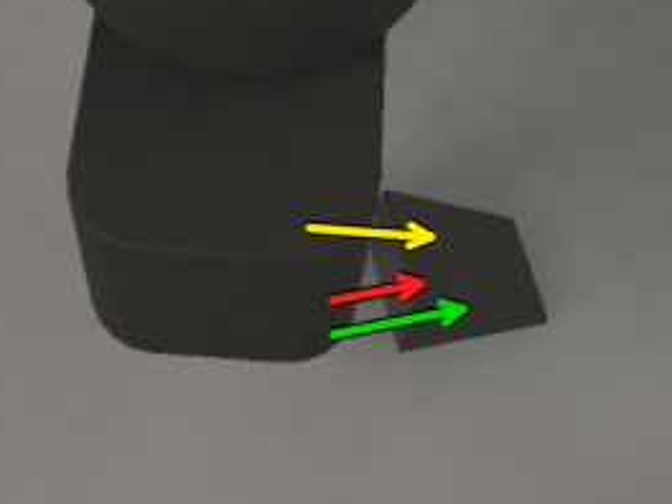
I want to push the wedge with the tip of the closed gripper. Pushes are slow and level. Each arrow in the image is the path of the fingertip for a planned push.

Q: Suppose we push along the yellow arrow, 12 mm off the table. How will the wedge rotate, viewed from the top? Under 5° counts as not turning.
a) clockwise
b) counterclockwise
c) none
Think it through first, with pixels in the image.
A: The push goes from (309, 228) to (430, 236).
In the image, it goes mostly right.
The center of mass is at (442, 272).
The push's line passes above the center of mass.
Pushing right, above the center of mass, turns it clockwise.
Answer: a
